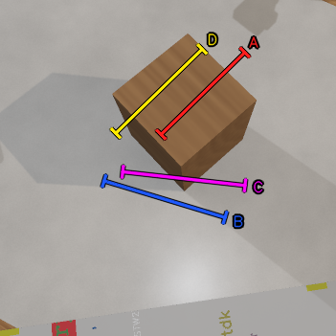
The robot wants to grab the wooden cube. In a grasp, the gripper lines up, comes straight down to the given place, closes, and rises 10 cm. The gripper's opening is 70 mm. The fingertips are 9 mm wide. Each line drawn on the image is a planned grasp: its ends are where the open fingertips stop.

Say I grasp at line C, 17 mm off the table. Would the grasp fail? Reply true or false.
true
